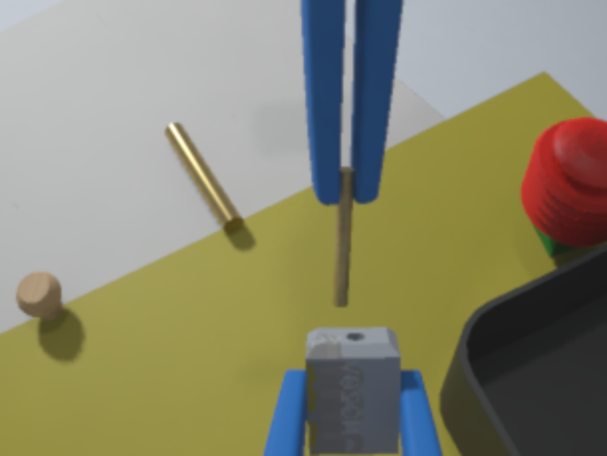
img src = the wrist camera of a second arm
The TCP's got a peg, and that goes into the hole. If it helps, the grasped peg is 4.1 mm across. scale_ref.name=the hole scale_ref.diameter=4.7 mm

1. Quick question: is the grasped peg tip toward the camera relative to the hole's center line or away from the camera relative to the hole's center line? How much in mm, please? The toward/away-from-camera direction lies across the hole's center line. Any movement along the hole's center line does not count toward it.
Away, 20 mm
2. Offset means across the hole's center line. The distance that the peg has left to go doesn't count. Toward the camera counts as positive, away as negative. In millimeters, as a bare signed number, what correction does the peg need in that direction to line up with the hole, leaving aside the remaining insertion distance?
20
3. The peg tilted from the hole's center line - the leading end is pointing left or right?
Left
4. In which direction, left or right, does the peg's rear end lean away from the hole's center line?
Right
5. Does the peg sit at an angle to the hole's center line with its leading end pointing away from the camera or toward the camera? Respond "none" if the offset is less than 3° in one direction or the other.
Away
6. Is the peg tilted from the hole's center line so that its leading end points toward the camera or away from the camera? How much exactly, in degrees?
Away, 8°
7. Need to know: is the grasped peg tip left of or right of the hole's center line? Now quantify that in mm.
Left, 4 mm
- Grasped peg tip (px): [340, 303]
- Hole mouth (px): [355, 336]
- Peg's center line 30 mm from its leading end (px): [345, 198]
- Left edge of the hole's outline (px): [345, 336]
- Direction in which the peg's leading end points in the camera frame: [-0.05, 0.97, 0.25]
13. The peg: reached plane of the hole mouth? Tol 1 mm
Yes
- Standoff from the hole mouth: 0 mm
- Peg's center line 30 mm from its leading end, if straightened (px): [338, 193]
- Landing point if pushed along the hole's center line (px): [340, 305]
